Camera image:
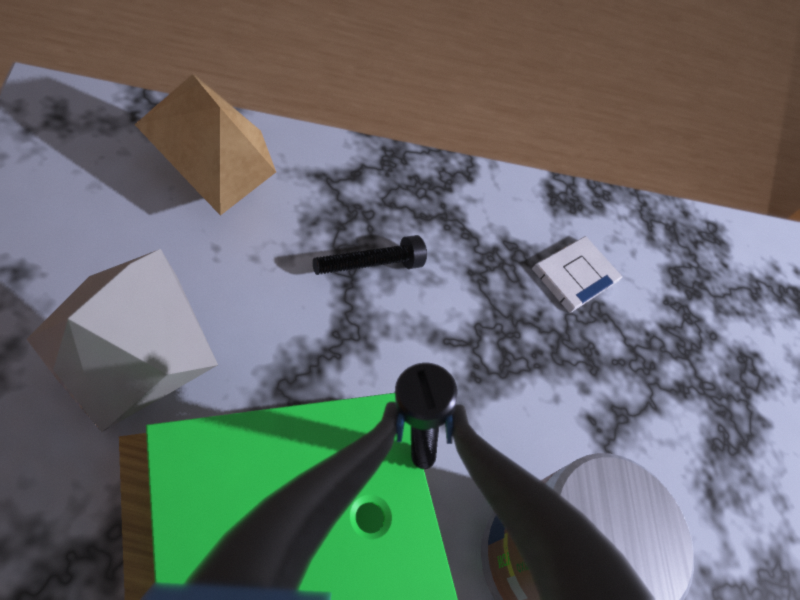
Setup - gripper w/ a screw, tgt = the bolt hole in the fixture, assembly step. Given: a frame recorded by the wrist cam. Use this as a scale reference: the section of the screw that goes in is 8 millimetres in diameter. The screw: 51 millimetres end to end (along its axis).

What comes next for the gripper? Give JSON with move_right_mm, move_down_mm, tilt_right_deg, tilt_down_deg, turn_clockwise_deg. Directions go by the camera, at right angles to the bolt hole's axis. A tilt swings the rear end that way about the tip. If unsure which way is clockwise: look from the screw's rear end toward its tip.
{"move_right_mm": -16.0, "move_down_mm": 18.5, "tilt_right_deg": 18, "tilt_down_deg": 0, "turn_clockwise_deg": 0}
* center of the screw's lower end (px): (423, 457)
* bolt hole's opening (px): (371, 516)
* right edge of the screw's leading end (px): (436, 457)
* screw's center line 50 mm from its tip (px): (425, 391)
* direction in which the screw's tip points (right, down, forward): [0.02, 0.53, 0.85]
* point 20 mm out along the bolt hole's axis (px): (389, 499)
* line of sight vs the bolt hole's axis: 18.7°
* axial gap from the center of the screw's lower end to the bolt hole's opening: 1 mm
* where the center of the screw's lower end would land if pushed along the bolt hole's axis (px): (422, 458)
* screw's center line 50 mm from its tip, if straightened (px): (487, 396)
